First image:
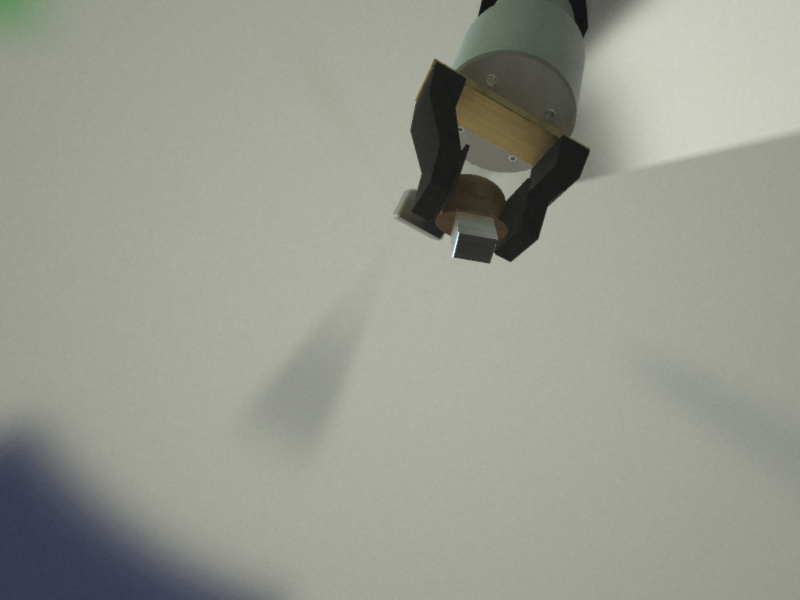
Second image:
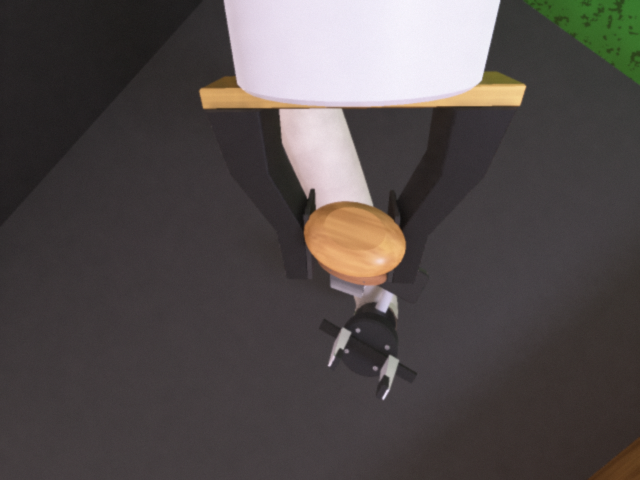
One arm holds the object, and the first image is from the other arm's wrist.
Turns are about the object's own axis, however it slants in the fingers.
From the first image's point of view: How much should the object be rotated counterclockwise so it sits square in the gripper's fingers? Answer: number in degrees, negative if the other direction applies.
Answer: -18
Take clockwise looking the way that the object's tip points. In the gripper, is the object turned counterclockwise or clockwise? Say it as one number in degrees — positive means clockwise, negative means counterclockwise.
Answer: 18
